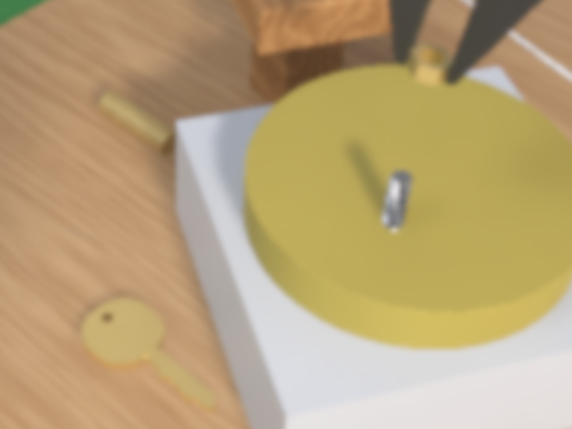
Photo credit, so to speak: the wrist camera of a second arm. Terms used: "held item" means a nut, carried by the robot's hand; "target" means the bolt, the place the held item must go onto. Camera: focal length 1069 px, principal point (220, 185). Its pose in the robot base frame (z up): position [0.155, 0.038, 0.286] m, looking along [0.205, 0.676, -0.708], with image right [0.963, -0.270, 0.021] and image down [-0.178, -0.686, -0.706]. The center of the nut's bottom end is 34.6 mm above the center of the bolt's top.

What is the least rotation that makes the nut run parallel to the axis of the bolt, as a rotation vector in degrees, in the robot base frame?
[-5, -5, 0]

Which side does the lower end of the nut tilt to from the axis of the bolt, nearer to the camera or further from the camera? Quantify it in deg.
further, 1.5 degrees

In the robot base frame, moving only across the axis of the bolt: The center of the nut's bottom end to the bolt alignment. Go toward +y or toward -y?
-y

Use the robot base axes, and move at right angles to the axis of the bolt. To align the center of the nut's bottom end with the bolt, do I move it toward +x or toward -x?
-x

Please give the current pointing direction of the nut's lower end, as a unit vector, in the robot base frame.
[-0.09, 0.08, -0.99]

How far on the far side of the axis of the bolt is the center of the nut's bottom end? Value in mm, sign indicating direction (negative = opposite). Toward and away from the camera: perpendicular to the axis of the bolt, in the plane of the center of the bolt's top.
3.4

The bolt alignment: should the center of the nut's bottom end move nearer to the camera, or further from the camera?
nearer
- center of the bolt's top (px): (401, 176)
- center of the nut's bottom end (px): (426, 71)
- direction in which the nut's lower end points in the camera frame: [-0.13, 0.66, 0.74]
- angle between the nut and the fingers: 0.0 degrees
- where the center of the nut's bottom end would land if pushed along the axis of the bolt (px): (407, 169)
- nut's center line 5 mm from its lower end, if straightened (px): (429, 56)
